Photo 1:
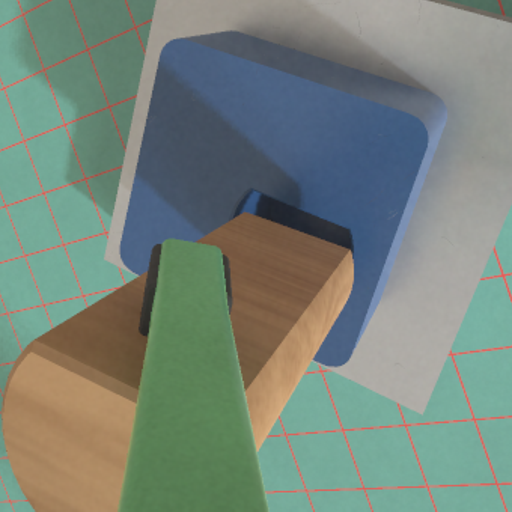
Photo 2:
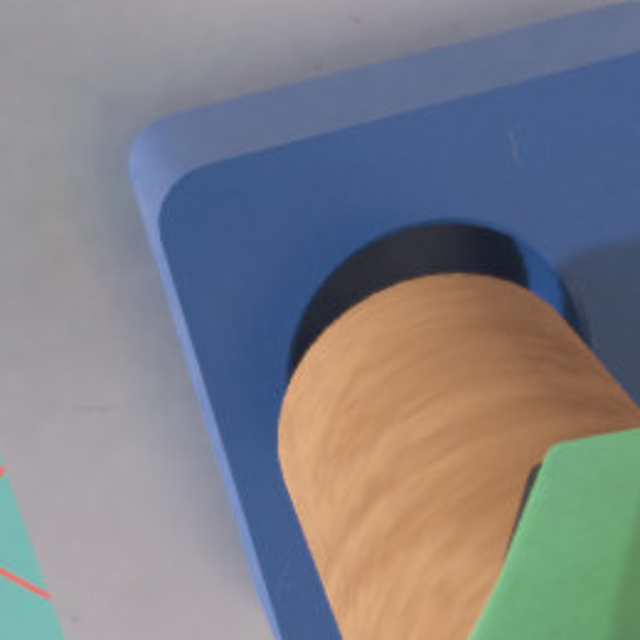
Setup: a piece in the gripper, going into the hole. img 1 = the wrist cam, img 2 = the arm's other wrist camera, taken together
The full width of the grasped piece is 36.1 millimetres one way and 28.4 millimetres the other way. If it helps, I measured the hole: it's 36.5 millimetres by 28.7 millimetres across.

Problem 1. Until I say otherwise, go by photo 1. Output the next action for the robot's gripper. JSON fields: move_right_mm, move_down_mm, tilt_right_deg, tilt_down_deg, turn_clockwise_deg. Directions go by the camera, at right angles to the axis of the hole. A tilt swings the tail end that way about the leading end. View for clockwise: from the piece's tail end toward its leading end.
{"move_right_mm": -4.4, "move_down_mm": -0.9, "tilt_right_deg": -4, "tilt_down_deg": 6, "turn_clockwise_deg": 2}
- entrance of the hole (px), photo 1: (288,241)
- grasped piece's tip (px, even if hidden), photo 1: (287,264)
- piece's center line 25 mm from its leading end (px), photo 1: (258,292)
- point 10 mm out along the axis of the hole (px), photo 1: (276,253)
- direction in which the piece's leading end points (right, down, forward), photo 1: [0.38, -0.11, 0.92]
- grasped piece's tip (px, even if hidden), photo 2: (438,416)
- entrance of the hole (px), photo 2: (445,368)
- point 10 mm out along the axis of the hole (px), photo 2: (467,393)
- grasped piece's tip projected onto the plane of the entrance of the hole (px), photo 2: (409,382)
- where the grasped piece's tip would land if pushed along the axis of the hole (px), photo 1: (302,247)
